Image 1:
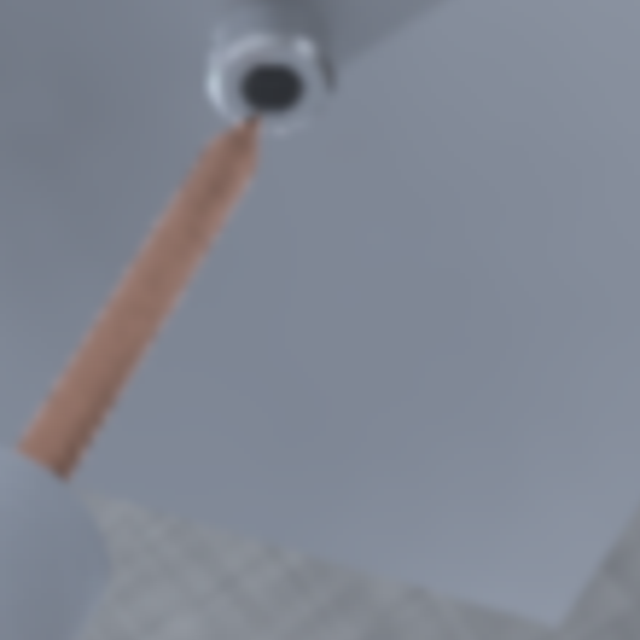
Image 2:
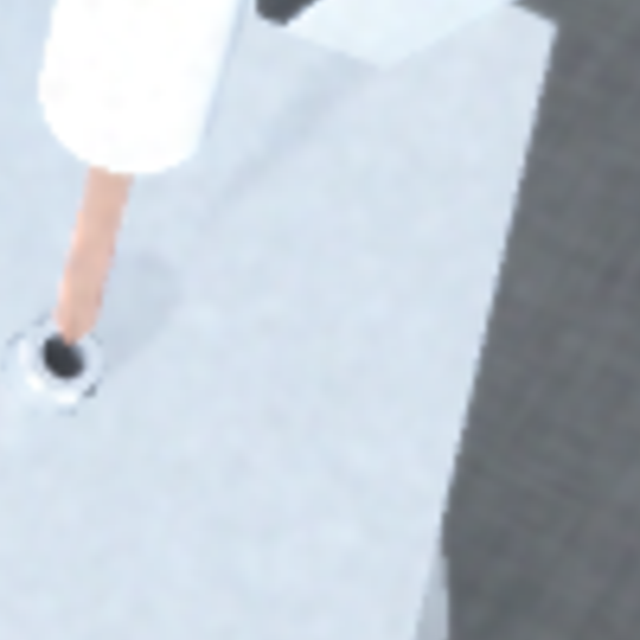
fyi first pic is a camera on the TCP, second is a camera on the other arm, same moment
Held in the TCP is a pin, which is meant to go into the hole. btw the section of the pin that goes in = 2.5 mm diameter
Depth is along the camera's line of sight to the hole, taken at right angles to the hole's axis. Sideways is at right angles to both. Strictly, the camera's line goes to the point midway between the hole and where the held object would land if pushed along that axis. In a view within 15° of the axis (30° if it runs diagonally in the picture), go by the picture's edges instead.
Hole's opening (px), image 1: (272, 88)
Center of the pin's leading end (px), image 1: (257, 116)
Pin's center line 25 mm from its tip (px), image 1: (58, 438)
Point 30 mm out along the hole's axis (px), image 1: (269, 554)
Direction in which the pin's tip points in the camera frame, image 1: [0.46, -0.56, 0.69]
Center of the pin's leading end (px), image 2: (69, 344)
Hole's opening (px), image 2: (64, 356)
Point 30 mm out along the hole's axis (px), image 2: (292, 170)
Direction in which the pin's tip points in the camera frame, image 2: [-0.23, 0.40, 0.89]
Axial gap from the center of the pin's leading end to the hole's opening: 2.1 mm
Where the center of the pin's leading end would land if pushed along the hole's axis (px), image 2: (54, 356)
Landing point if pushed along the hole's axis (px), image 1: (257, 88)
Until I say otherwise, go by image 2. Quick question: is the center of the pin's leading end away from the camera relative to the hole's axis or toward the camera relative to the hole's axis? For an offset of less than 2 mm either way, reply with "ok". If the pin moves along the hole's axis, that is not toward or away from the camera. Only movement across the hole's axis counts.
ok
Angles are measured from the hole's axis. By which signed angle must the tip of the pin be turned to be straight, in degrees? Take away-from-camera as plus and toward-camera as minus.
-11°
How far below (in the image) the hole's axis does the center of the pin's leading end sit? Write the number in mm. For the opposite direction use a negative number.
-0.4
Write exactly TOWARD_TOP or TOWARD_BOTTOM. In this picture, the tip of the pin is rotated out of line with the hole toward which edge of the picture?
TOWARD_BOTTOM
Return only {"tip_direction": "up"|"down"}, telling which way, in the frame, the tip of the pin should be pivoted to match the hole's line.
{"tip_direction": "up"}
